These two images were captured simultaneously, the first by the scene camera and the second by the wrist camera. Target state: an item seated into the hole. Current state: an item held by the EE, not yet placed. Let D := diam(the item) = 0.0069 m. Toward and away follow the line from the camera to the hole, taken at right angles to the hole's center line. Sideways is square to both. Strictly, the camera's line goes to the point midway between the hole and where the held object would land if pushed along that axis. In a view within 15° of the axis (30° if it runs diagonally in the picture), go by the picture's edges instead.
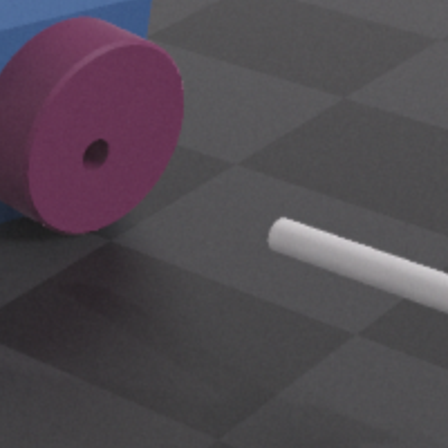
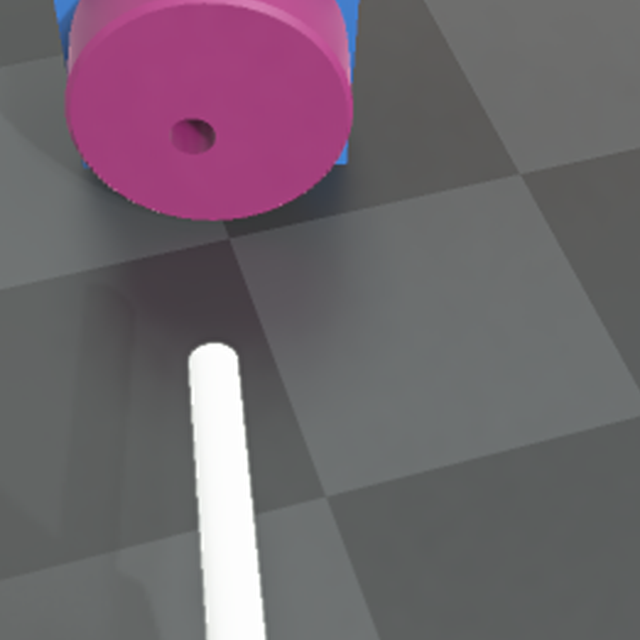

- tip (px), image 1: [279, 234]
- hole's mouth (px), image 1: [95, 155]
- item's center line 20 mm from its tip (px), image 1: [367, 265]
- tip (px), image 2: [212, 361]
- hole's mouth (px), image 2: [192, 136]
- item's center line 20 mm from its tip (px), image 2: [221, 469]
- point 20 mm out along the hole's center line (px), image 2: [191, 227]
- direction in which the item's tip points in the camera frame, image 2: [-0.09, -0.80, 0.59]
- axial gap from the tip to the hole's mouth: 47.6 mm
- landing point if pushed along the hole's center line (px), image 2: [212, 127]
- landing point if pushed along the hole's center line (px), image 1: [108, 144]
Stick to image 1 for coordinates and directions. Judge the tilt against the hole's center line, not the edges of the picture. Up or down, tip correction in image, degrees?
Up 7.4°
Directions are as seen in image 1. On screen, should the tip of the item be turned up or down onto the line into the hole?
up
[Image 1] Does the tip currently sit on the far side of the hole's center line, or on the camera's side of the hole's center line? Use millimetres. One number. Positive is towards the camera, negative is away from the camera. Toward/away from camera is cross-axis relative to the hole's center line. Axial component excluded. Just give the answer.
-1.9
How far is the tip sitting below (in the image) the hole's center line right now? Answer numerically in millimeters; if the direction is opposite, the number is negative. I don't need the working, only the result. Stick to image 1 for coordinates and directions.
-3.3
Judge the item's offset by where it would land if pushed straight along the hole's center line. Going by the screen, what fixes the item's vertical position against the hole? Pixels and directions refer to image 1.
Bring it lower
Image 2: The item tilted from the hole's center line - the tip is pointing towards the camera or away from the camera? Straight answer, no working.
away
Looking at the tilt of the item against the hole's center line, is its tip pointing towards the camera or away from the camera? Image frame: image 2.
away
